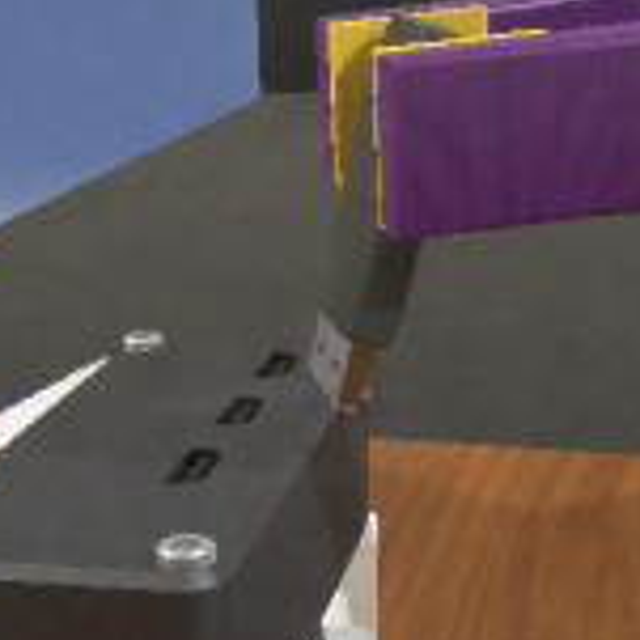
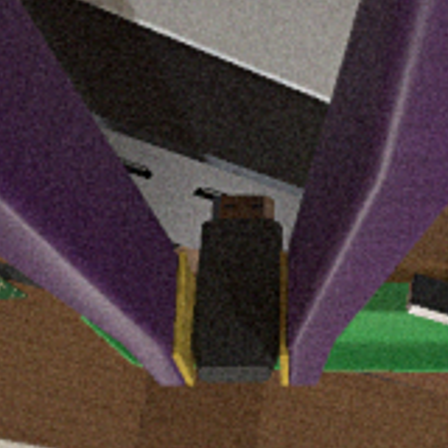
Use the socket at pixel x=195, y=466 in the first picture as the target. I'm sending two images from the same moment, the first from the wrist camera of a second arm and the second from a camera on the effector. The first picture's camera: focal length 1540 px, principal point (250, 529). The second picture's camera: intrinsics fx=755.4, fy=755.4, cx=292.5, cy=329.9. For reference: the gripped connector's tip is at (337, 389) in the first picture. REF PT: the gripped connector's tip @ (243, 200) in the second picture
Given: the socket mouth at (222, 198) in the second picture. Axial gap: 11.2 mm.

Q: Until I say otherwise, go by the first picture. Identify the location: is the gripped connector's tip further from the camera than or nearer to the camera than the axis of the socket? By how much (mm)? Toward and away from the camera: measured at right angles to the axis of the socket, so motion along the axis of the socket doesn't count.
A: Nearer, 3.8 mm
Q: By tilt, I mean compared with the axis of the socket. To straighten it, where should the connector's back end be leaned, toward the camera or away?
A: It should be leaned away from the camera.
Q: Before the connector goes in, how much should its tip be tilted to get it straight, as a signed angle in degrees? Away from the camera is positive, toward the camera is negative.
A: -2°
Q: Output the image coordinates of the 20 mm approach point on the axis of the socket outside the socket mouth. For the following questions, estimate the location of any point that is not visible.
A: (188, 322)
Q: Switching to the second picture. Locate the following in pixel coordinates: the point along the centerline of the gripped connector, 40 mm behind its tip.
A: (236, 345)
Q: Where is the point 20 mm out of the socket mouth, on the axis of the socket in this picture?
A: (211, 268)
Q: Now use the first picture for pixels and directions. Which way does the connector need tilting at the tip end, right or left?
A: Right
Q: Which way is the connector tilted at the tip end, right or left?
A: Left
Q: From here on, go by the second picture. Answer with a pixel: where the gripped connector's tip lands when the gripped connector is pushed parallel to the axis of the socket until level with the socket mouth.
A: (249, 159)
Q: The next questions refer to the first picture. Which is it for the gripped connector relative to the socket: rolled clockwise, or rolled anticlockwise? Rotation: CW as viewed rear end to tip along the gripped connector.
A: Anticlockwise
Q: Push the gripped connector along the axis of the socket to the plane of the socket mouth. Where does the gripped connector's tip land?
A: (338, 470)
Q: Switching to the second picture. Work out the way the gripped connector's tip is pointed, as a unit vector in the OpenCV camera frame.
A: [0.00, -0.81, 0.59]
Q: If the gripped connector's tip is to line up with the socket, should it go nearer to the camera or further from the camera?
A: Further
